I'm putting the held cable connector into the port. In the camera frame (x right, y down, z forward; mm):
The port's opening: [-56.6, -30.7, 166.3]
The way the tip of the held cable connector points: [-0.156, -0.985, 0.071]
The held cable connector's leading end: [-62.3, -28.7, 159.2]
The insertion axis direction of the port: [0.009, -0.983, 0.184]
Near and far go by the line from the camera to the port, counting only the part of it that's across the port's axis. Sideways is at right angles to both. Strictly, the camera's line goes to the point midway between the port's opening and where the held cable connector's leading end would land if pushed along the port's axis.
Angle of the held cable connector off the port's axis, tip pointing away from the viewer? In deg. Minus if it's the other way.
-2.6
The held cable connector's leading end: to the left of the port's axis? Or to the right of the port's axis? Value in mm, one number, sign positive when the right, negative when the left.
-7.7
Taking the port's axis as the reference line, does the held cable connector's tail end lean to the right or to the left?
Right
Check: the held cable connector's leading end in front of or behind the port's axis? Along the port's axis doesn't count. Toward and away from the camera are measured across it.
In front
